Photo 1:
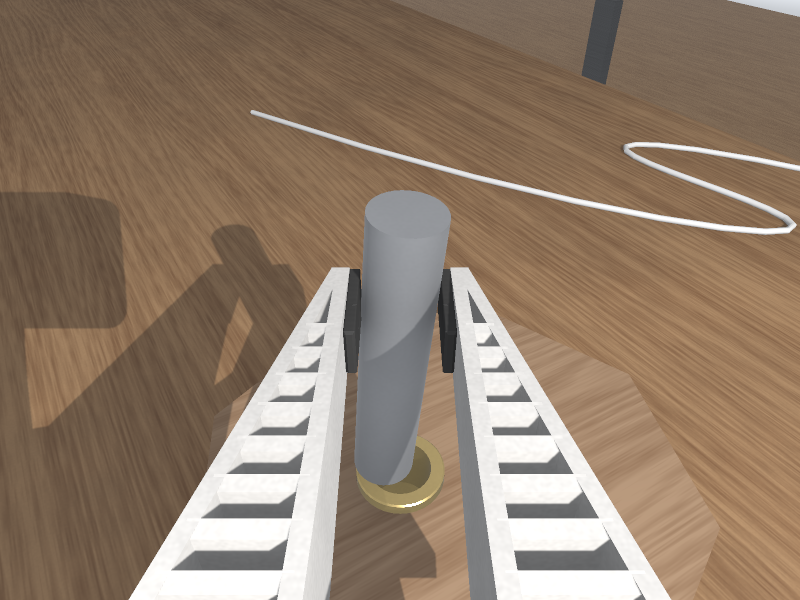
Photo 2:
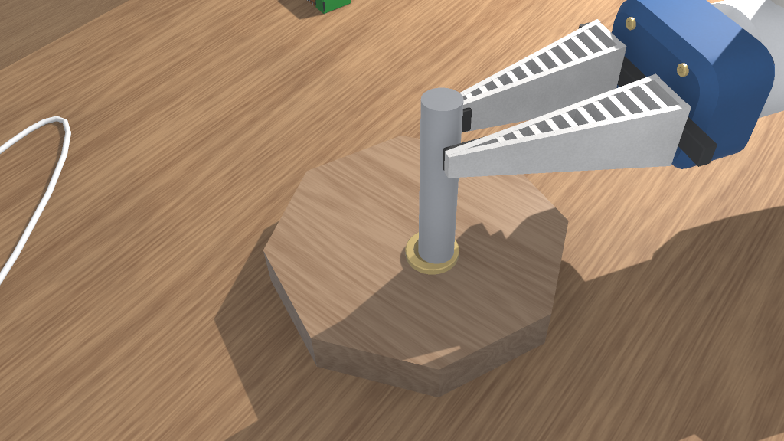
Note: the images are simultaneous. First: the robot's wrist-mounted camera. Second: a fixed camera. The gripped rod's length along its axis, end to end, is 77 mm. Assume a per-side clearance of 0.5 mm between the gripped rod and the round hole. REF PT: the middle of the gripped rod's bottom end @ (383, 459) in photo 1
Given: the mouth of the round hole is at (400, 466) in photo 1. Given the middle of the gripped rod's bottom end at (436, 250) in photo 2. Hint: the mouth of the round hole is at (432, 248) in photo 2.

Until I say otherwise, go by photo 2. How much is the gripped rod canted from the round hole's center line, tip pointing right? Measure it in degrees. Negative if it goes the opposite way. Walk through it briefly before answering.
Tip at (436, 250)
50 mm back along its center line: (439, 158)
If it were straight, that would be at (437, 166)
The difference has a component of 2.0 px right
At about 2.62 px/mm, that's 2.0 / 2.62 = 0.8 mm
Its top leans asin(0.8 / 50) = 1° that way, so its tip points left
So: -1

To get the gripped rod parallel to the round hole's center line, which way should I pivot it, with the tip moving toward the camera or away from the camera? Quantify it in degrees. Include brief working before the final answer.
If it were straight, the gripped rod would be seen about 40° from end-on
It's seen about 45° from end-on
Its top leans 45 - 40 = 5° away from the camera, so its tip points toward the camera
So: Away, 5 degrees

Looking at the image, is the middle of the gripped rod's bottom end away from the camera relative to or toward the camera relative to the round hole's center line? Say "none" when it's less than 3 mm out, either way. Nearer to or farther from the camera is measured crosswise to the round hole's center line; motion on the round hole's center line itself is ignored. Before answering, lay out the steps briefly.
Photo 2: tip at (436, 250), round hole at (432, 248)
Photo 1: tip at (383, 459), round hole at (400, 466)
Let g be the gap along the axis, d the offset away from photo 2's camera, and s the offset to the right in photo 2
s ≈ 1.8 mm
In photo 2 it looks -0.9 mm out along the axis: 0.65 g + 0.76 d = -0.9
In photo 1 it looks 2.0 mm out along the axis: 0.58 g - 0.32 d - 0.75 s = 2.0
Solving: g = 3.5 mm, d = -4.2 mm
So: Toward

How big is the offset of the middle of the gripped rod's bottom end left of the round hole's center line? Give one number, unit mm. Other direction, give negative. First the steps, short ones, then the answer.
Tip at (436, 250), round hole at (432, 248)
Gap along the axis ≈ 3.4 mm
Pushed straight in, it lands at (436, 256)
Its miss has a component of 4.0 px right
Scale that way ≈ 2.29 px/mm
Offset = 4.0 / 2.29 = 1.7 mm
So: -1.7
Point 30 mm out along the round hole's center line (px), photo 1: (400, 390)
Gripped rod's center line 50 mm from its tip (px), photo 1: (397, 322)
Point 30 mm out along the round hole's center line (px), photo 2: (432, 201)
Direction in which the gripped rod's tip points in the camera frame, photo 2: [0.01, 0.74, 0.68]
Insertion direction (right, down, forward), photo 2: [0.03, 0.68, 0.74]
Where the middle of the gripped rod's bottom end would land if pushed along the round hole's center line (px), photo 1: (383, 466)

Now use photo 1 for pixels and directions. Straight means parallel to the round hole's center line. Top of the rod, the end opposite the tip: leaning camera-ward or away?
Camera-ward

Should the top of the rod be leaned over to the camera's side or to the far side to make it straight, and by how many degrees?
To the far side, 3 degrees.
